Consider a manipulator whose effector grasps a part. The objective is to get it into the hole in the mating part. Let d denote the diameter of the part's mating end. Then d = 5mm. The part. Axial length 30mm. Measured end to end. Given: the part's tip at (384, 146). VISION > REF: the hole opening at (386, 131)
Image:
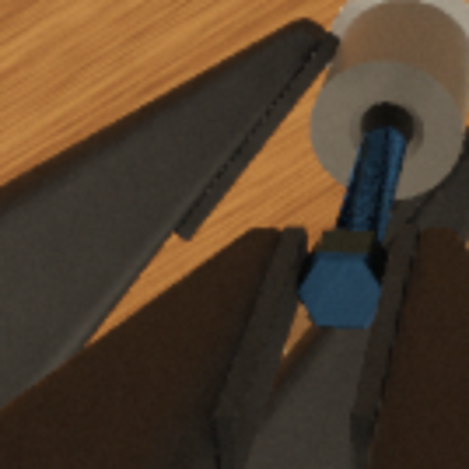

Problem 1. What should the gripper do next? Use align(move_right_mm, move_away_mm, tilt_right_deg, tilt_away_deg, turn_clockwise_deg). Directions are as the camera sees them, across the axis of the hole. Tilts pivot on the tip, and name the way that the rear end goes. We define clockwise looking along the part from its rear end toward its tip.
align(-0.2, -0.3, 0, 0, 0)
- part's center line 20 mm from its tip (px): (357, 238)
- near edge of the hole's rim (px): (393, 107)
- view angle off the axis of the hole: 26.5°
